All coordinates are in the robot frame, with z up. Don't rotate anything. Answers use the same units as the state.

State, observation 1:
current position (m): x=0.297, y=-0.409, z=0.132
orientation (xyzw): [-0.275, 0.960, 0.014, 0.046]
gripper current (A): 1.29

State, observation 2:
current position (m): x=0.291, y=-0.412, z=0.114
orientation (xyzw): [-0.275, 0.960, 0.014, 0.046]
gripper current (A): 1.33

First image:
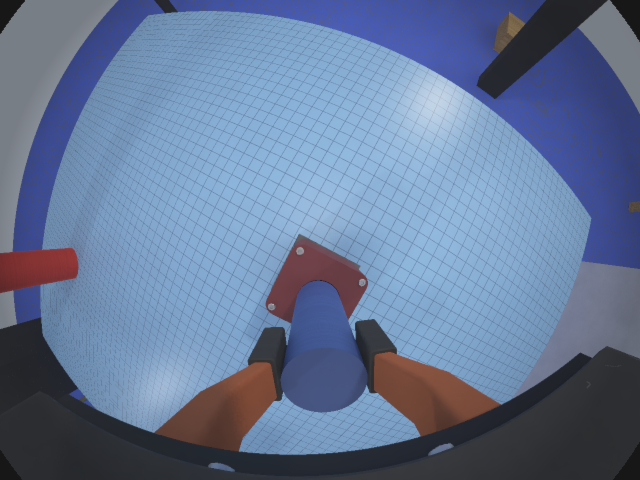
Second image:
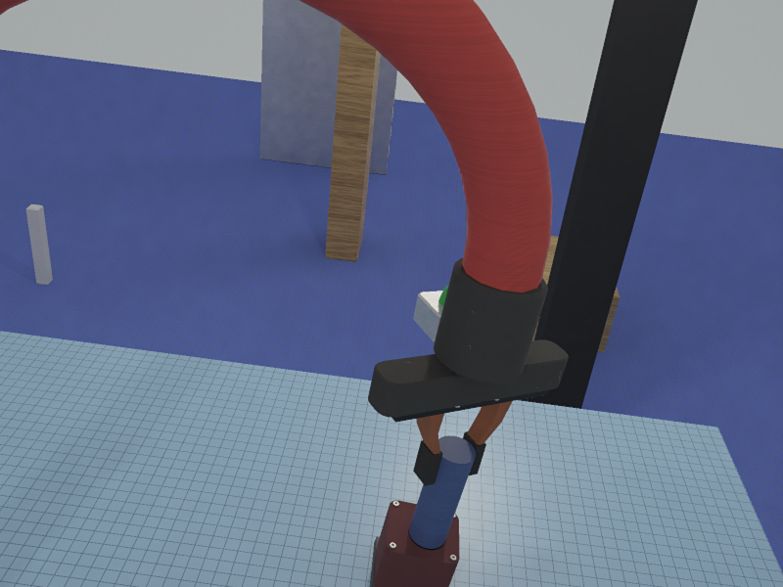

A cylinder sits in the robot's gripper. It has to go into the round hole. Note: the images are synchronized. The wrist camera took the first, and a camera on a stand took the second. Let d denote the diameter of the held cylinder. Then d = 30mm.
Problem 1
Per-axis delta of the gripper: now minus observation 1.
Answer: x=-0.006, y=-0.003, z=-0.018
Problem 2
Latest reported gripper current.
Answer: 1.33 A
